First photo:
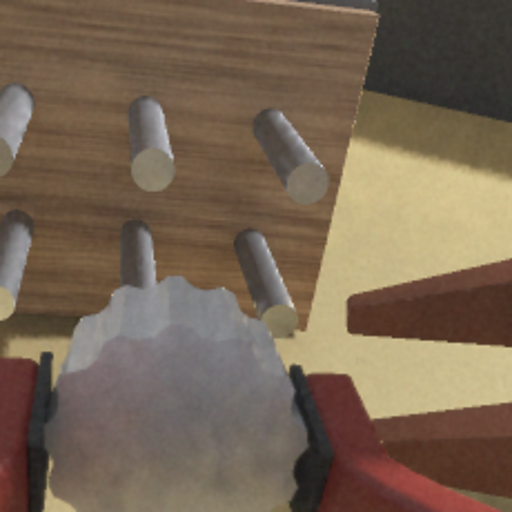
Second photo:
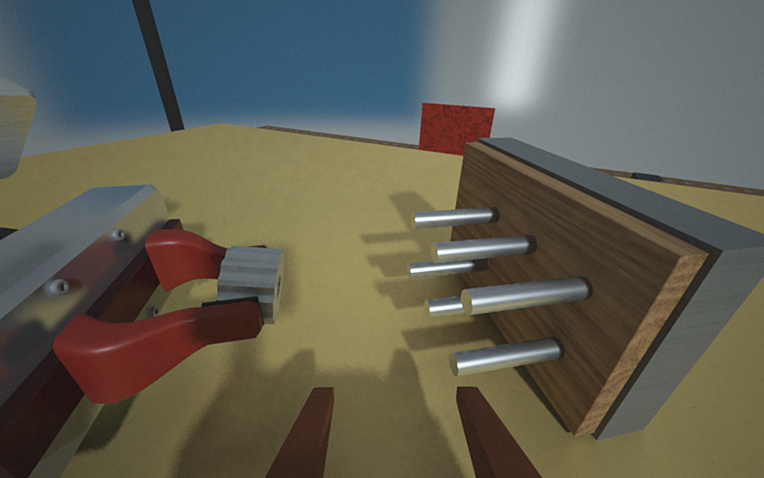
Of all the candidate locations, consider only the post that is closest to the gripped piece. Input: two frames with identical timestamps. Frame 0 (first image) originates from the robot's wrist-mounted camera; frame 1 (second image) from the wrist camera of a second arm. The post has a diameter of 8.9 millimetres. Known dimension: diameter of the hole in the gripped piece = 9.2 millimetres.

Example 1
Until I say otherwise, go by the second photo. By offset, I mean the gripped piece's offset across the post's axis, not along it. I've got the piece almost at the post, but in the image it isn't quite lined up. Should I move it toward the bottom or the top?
top
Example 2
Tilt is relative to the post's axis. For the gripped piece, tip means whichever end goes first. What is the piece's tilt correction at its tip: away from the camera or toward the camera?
The tip needs 2° toward the camera.
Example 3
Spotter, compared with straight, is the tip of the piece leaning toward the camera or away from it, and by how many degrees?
Away from the camera, 2°
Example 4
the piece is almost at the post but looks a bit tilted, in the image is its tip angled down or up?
its tip is angled down.
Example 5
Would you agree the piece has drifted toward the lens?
No
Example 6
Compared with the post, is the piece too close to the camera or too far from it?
Too far
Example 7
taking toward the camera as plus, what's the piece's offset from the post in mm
-5 mm
